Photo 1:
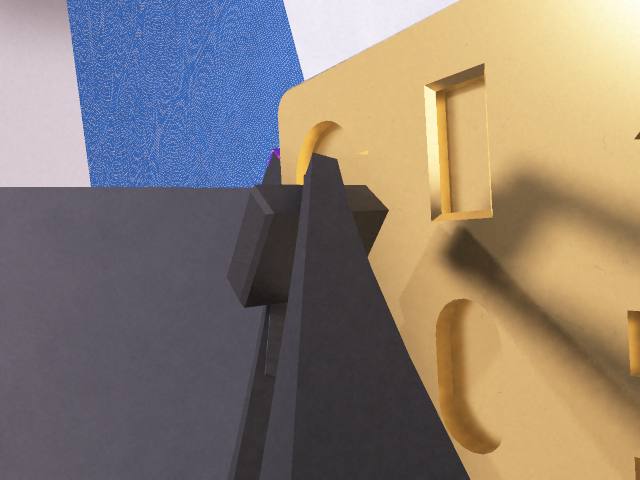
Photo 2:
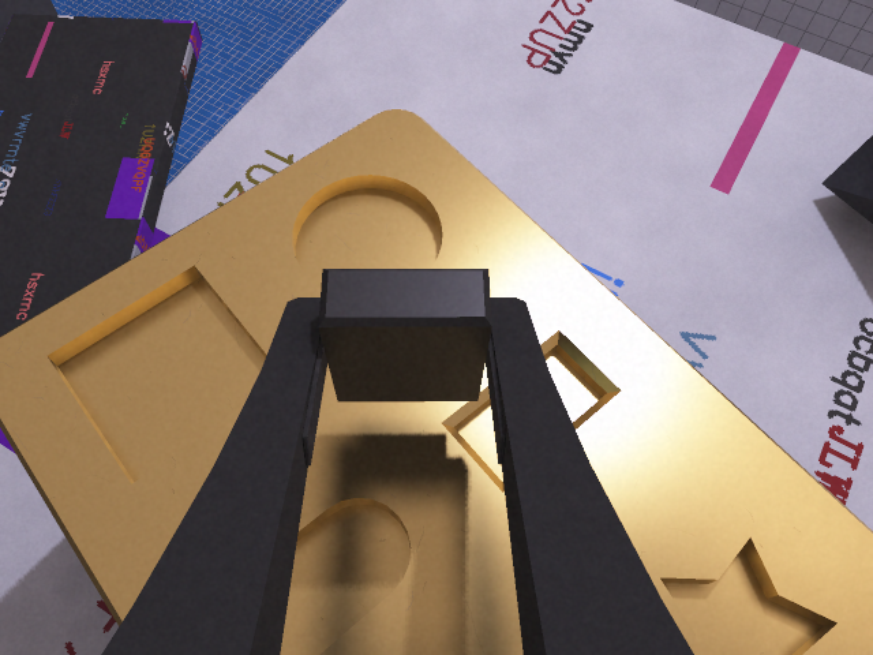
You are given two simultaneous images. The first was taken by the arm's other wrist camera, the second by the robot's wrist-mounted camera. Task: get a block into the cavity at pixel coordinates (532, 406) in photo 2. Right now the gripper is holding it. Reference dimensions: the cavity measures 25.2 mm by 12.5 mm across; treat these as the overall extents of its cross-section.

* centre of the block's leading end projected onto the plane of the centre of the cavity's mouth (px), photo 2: (409,413)
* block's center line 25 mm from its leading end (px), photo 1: (248,248)
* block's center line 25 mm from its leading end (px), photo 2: (405,296)
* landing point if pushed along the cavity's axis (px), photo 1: (416,237)

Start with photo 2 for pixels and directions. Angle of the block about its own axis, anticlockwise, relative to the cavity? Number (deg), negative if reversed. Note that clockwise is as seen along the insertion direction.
-39

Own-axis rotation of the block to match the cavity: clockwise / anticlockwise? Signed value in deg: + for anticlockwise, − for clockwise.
+39

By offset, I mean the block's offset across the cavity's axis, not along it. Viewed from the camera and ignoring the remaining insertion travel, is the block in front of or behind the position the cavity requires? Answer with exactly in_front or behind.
in_front

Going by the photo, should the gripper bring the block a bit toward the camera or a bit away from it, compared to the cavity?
A bit away from the camera, 5 mm.
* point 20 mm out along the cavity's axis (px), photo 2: (551,356)
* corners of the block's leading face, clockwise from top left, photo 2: (346,359), (470,358), (471,398), (344,398)
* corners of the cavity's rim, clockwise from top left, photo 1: (429,91), (478,73), (485,209), (436,213)
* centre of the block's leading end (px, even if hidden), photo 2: (408,378)
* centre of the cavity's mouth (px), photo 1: (456,147)
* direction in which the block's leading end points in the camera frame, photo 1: [0.84, -0.05, 0.54]
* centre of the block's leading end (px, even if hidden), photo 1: (361,240)
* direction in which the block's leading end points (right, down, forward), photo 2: [-0.02, 0.47, 0.88]
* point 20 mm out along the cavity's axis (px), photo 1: (376,142)

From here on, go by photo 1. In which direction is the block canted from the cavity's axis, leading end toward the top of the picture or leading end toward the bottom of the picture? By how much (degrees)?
0 degrees
